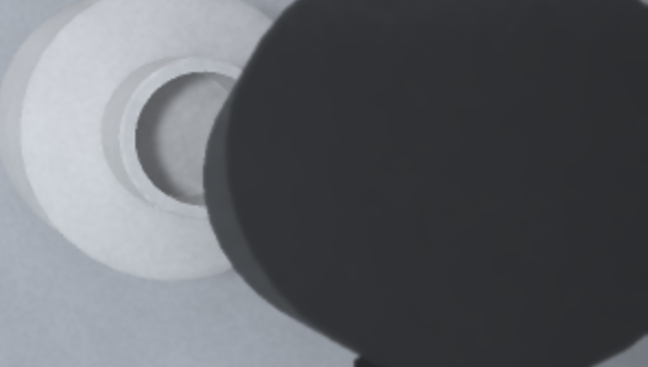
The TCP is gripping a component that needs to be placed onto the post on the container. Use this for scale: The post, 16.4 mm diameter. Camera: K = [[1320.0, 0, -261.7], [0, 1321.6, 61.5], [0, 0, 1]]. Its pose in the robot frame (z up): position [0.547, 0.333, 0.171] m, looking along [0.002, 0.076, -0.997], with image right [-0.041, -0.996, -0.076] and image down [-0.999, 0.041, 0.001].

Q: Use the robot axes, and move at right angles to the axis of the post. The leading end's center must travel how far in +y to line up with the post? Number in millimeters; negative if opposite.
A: 0

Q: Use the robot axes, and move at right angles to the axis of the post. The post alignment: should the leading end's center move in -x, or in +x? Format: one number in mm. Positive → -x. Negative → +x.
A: -1

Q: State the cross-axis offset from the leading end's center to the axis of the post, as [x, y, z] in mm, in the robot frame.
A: [0.6, 0.1, 0.0]

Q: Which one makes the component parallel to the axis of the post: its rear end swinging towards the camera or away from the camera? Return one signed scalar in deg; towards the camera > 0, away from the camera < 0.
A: -14

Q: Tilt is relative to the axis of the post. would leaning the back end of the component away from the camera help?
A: yes

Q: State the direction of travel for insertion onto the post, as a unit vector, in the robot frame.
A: [0.00, 0.00, -1.00]

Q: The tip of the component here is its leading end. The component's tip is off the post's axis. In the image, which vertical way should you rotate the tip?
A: Up

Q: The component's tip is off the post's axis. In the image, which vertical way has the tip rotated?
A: Down

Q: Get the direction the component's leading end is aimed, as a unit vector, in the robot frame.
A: [-0.14, -0.22, -0.97]

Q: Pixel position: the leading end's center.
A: (366, 182)

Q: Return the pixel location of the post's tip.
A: (203, 138)

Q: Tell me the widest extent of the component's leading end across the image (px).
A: 341 px

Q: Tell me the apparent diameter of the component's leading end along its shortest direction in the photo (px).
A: 308 px

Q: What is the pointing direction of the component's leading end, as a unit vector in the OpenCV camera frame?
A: [0.29, 0.13, 0.95]

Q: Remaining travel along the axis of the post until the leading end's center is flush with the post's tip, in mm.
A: 40 mm

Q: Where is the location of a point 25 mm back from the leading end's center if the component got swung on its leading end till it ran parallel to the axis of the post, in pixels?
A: (564, 228)

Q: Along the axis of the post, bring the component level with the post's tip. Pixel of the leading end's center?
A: (205, 144)
